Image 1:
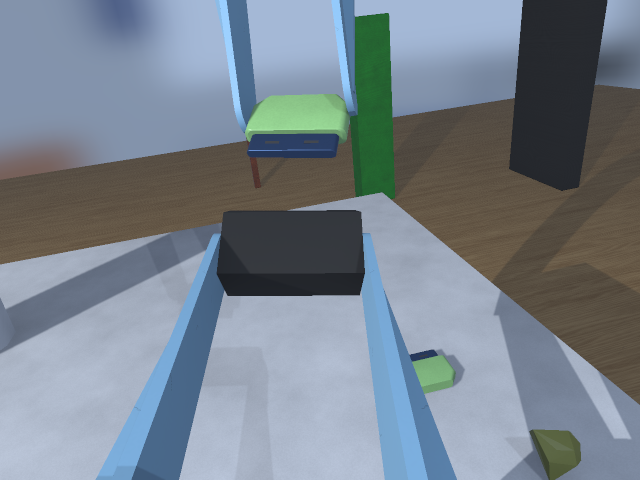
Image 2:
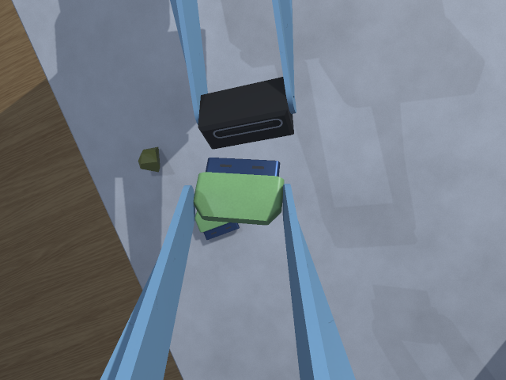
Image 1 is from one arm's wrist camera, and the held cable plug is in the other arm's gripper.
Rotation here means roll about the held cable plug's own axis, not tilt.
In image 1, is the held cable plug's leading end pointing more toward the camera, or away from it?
toward
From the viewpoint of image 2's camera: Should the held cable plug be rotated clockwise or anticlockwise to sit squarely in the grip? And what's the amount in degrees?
clockwise, 6 degrees
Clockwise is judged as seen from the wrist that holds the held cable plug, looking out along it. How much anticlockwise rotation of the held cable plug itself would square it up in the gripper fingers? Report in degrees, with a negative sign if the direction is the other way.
-6
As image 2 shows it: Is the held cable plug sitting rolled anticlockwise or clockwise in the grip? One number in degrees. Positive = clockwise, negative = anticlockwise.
-6
